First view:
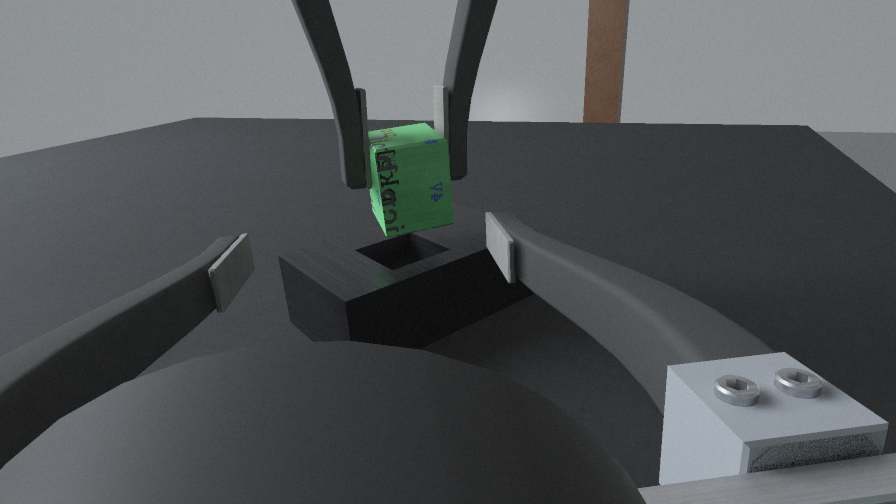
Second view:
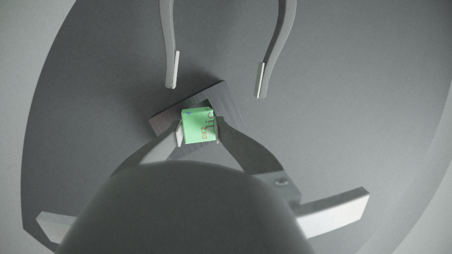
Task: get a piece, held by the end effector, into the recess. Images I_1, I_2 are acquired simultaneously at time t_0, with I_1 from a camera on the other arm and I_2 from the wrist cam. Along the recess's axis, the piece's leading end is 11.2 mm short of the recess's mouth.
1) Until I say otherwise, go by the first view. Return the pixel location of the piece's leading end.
x=412, y=218
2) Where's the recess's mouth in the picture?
x=402, y=249
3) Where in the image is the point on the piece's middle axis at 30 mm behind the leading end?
x=403, y=143
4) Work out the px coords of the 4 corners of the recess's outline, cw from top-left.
x=354, y=250, x=410, y=232, x=450, y=249, x=392, y=270
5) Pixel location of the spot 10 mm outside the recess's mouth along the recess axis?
x=399, y=225
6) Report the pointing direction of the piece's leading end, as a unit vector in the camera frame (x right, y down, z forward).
[0.08, 0.88, 0.47]
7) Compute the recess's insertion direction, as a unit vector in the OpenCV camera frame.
[0.05, 0.92, 0.38]
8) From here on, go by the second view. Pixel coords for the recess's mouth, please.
x=201, y=115
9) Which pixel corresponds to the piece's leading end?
x=196, y=121
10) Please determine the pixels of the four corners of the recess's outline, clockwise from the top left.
x=184, y=110, x=207, y=98, x=219, y=121, x=196, y=132
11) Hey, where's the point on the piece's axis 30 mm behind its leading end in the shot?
x=198, y=126
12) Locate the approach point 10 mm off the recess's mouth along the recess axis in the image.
x=202, y=118
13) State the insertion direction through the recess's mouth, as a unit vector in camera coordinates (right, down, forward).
[-0.15, -0.26, 0.95]
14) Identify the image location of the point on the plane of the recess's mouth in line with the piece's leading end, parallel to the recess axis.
x=196, y=118
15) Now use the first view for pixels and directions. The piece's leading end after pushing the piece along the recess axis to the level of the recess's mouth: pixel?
x=414, y=245
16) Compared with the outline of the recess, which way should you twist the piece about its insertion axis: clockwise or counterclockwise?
Twist it counterclockwise.
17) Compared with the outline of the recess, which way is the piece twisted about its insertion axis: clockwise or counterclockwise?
It's twisted clockwise.
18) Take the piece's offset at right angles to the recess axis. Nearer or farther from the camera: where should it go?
nearer
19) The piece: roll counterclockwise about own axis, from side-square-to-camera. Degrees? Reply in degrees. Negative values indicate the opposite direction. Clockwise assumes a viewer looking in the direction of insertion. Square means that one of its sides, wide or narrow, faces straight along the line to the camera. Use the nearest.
12
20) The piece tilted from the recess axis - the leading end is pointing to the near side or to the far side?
far side
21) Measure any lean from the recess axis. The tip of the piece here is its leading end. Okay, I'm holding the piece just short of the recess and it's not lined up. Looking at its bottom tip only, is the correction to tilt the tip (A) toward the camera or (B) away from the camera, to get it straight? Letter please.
A
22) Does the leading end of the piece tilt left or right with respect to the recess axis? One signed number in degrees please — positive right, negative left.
2
